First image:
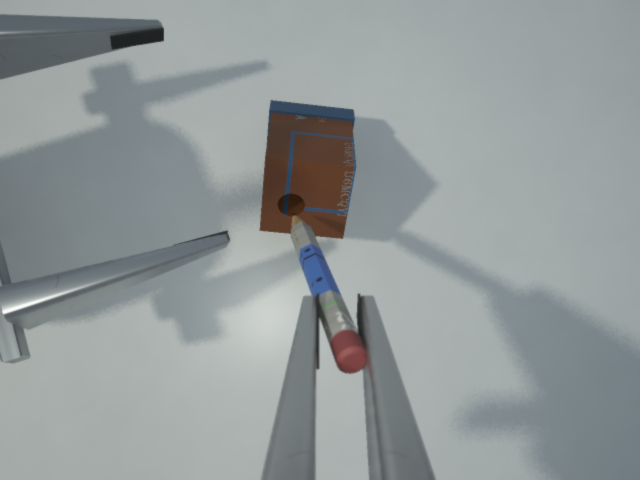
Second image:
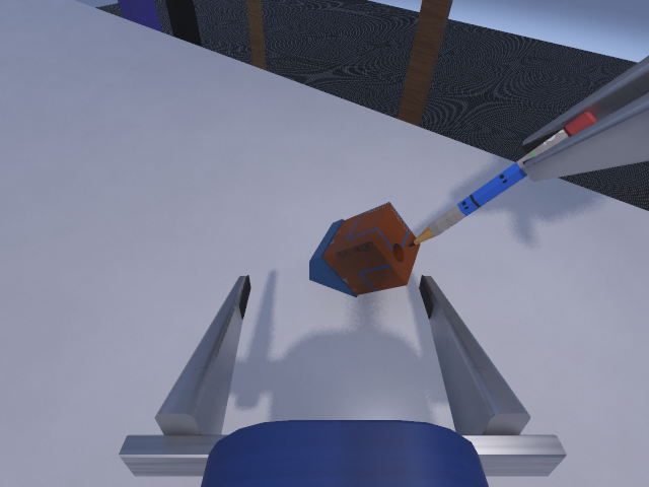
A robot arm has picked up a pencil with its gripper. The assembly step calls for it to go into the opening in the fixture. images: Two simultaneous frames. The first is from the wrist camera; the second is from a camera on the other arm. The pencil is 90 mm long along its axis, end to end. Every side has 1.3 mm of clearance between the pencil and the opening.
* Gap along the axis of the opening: 7 mm
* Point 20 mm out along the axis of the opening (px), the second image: (431, 243)
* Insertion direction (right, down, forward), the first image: [0.00, -0.61, 0.79]
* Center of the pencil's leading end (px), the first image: (293, 213)
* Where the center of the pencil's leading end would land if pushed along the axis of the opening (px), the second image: (397, 249)
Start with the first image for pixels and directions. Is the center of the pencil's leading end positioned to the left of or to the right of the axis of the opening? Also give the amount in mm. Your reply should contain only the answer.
1 mm right
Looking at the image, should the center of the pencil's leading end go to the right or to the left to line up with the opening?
Left
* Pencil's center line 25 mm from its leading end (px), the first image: (305, 243)
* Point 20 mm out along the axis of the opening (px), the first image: (289, 237)
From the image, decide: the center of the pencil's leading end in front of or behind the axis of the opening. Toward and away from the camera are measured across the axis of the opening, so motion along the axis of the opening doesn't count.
In front
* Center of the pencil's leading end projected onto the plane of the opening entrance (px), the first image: (294, 202)
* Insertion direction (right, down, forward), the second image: [-0.68, 0.25, 0.69]
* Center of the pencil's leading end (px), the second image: (409, 246)
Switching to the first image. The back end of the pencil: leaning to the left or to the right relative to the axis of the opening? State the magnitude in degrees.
10° right
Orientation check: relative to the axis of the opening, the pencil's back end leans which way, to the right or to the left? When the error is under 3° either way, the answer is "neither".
Right
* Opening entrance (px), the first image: (291, 205)
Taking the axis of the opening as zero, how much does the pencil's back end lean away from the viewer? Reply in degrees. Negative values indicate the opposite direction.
-13
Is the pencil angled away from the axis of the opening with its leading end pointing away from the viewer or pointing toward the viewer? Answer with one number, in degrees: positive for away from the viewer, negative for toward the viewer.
+13
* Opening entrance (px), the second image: (398, 252)
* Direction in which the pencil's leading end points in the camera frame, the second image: [-0.58, 0.51, 0.63]
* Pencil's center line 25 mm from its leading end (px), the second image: (448, 219)
